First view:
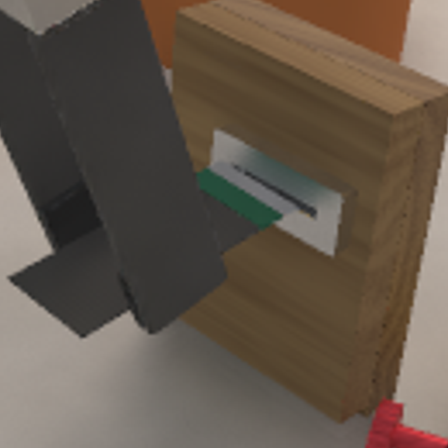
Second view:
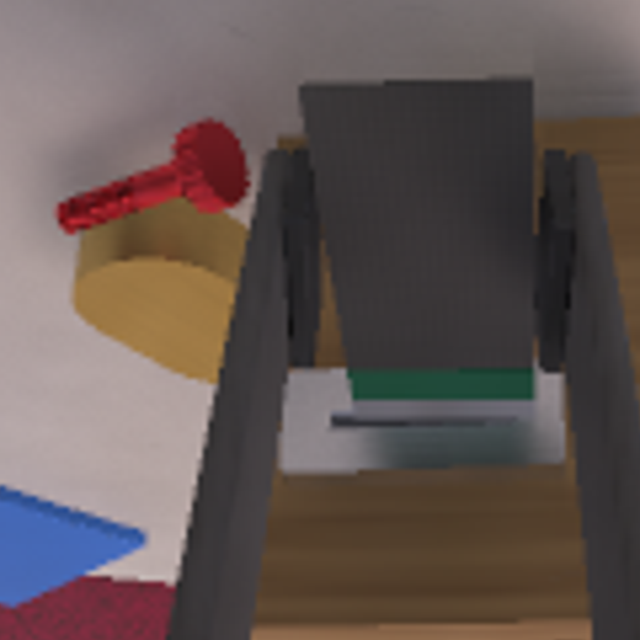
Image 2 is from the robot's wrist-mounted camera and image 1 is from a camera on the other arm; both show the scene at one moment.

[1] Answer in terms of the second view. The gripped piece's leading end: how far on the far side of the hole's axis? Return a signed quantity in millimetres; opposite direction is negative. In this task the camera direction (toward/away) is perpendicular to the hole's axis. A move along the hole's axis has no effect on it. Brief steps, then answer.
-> The second view: tip at (445, 415), hole at (421, 416)
The first view: tip at (257, 184), hole at (272, 191)
Let g be the gap along the axis, d the offset away from the second view's camera, and s the offset to the right in the second view
s ≈ 3.0 mm
In the second view it looks -0.6 mm out along the axis: 0.45 g + 0.89 d - 0.02 s = -0.6
In the first view it looks 2.4 mm out along the axis: 0.74 g + 0.32 d + 0.59 s = 2.4
Solving: g = 1.4 mm, d = -1.3 mm
=> -1.3
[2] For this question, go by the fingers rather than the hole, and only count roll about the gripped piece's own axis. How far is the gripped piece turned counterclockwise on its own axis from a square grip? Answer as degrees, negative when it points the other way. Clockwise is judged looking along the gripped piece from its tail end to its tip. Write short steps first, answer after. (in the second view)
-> Across its tip, its midline runs from (355, 415) to (535, 414)
Square in the fingers, that would run from (355, 417) to (535, 412)
So it's rolled about 1° clockwise
=> -1
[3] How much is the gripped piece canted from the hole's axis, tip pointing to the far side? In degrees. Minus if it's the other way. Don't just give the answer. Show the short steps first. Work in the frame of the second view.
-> If it were straight, the gripped piece would be seen about 26° from end-on
It's seen about 36° from end-on
Its tail end leans 36 - 26 = 10° to the far side, so its tip points to the near side
=> -10
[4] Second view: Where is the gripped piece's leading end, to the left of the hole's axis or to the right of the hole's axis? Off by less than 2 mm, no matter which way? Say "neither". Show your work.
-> Tip at (445, 415), hole at (421, 416)
Gap along the axis ≈ 1.4 mm
Pushed straight in, it lands at (446, 420)
Its miss has a component of 23.4 px right
Scale that way ≈ 7.79 px/mm
Offset = 23.4 / 7.79 = 3.0 mm
=> right
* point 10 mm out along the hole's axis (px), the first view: (239, 205)
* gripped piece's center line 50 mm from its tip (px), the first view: (64, 295)
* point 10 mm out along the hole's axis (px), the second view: (412, 380)
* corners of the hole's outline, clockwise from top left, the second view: (329, 412), (514, 405), (514, 420), (329, 426)
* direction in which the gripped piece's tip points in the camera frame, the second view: [0.09, 0.67, 0.74]
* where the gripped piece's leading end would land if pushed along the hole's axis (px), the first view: (261, 182)
